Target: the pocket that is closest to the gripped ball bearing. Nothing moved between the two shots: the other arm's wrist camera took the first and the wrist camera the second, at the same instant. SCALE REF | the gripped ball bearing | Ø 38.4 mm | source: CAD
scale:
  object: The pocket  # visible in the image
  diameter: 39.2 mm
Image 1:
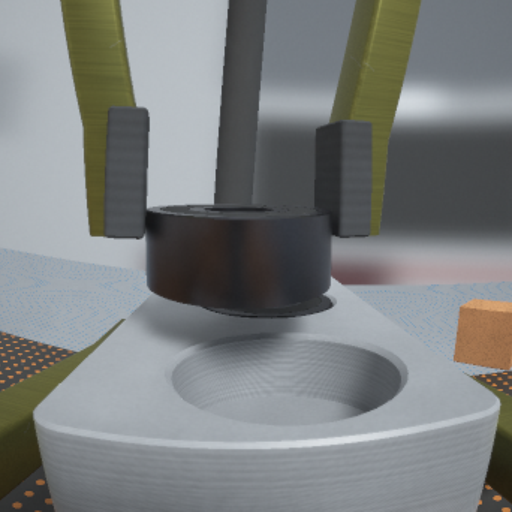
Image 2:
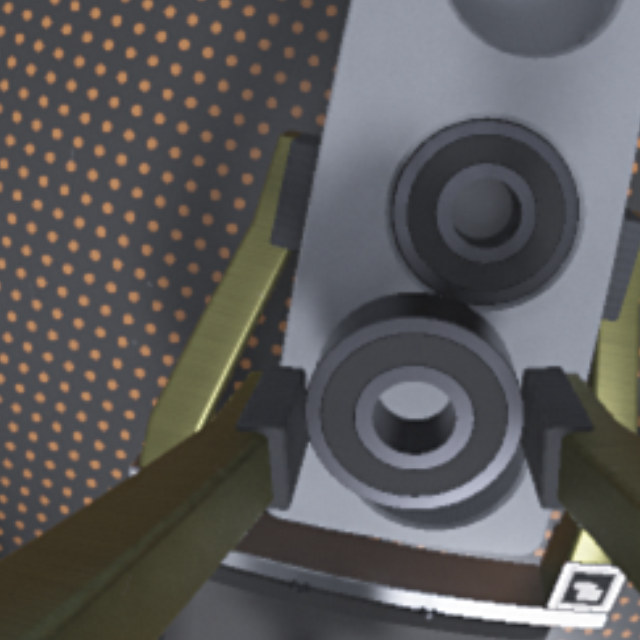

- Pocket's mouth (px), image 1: (286, 367)
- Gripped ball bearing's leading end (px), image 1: (238, 281)
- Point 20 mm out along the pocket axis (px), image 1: (287, 255)
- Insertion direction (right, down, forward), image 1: [-0.01, 0.99, -0.13]
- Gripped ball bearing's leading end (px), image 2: (415, 385)
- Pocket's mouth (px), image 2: (436, 451)
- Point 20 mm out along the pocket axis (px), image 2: (439, 493)
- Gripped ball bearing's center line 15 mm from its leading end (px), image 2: (414, 418)
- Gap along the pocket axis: 0.0121 m
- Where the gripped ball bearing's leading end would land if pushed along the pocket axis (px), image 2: (414, 366)
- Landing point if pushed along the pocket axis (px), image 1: (238, 335)
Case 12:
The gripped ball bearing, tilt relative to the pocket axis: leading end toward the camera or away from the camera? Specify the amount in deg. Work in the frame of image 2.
Toward, 3 degrees
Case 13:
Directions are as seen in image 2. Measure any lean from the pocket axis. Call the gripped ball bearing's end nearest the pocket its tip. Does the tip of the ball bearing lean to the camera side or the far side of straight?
It leans to the camera side, by 3°.
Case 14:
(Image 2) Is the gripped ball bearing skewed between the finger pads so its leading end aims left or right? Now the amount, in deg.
Right, 1 degree
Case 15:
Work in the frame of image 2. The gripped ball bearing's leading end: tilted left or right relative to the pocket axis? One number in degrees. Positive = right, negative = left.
1
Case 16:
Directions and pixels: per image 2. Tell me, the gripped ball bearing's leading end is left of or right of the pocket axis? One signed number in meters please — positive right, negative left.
-0.0037
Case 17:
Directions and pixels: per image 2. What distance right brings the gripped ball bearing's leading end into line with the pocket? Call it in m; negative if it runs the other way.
0.0037
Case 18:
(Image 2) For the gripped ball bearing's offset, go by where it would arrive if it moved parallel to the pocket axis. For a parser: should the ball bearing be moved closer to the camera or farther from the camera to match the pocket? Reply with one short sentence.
It should be moved farther from the camera.
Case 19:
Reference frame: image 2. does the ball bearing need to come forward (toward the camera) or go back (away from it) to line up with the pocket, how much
back, 20.0 mm
